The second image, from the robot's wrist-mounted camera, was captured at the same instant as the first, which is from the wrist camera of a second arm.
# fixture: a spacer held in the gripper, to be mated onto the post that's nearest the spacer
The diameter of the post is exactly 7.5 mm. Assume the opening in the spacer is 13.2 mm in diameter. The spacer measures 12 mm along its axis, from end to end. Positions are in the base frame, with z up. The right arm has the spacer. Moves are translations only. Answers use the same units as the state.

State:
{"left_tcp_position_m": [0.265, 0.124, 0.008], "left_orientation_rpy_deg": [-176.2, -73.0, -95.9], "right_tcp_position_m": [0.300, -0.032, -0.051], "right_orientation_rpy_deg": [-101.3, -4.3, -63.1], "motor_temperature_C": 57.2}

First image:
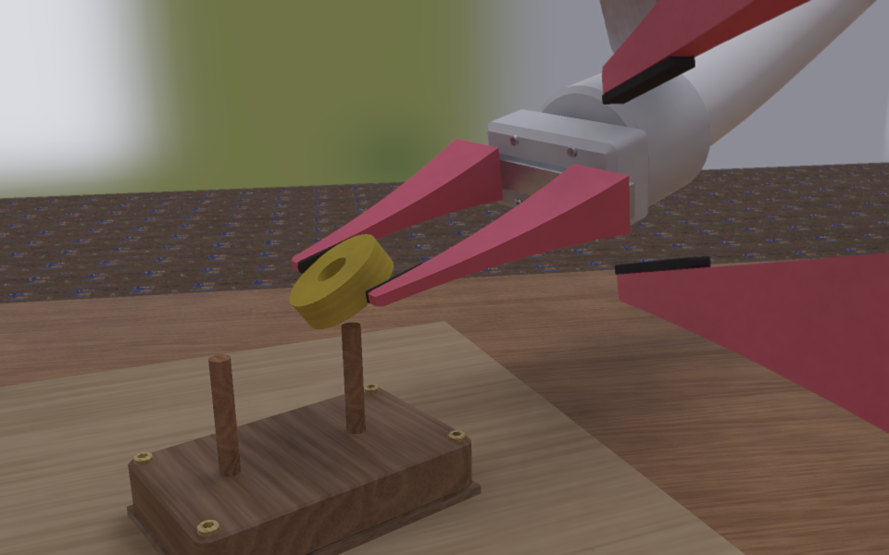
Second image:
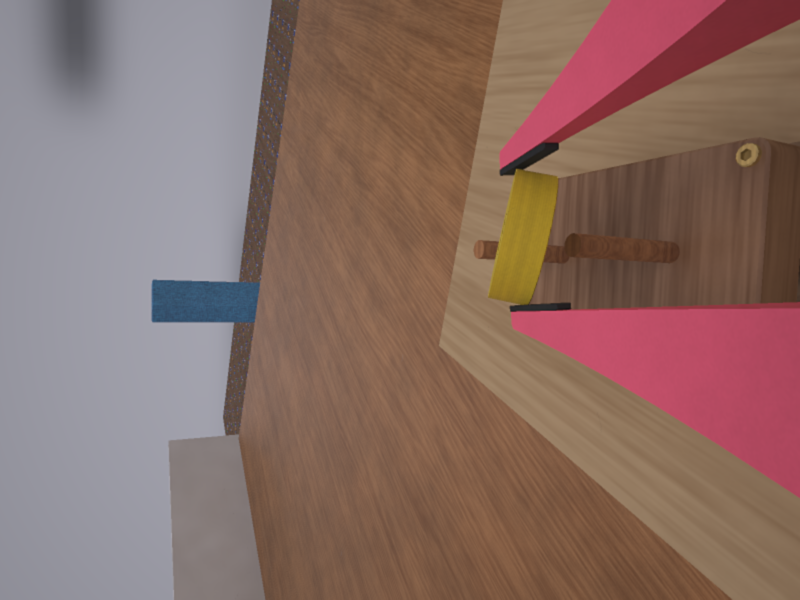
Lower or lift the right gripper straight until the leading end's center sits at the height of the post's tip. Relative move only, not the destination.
[0.000, 0.000, -0.013]

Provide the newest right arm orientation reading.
[-101.3, -4.3, -63.1]
